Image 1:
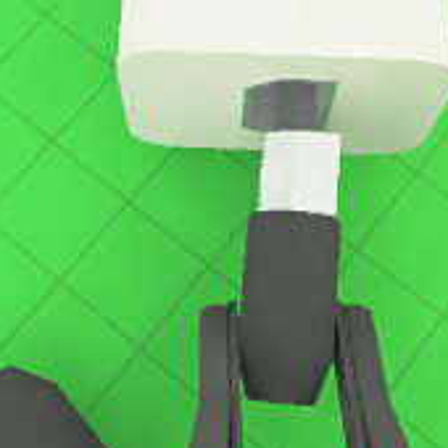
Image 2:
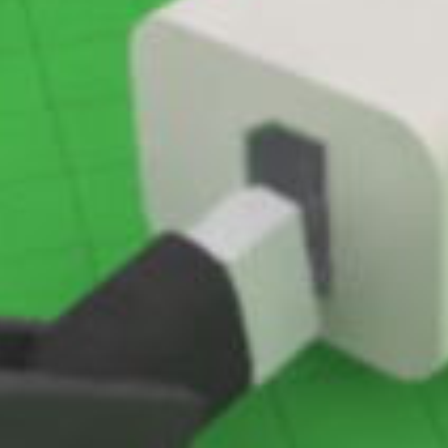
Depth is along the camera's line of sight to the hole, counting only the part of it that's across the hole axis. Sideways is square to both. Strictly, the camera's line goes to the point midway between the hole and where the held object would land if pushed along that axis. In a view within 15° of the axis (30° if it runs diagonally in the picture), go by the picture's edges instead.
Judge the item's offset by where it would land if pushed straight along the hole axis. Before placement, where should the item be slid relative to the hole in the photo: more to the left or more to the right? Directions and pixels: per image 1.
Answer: It should be slid more to the left.

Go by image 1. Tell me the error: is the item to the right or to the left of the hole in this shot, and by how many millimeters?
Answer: To the right, 1.8 millimeters

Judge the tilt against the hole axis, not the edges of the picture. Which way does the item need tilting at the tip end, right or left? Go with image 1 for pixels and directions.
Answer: Left

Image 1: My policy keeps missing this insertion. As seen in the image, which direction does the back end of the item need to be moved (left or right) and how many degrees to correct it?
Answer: Right, 3 degrees

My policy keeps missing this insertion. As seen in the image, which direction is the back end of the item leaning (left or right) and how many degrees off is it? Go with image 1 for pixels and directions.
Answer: Left, 3 degrees

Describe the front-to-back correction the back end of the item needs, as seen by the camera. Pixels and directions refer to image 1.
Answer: Leaning toward the camera

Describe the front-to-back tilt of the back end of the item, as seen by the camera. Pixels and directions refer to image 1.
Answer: Leaning away from the camera

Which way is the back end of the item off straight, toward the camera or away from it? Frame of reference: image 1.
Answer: Away from the camera, by 8°.

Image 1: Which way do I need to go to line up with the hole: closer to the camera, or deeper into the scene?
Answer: Closer to the camera.

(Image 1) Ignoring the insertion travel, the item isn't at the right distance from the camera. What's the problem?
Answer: It's too far from the camera.
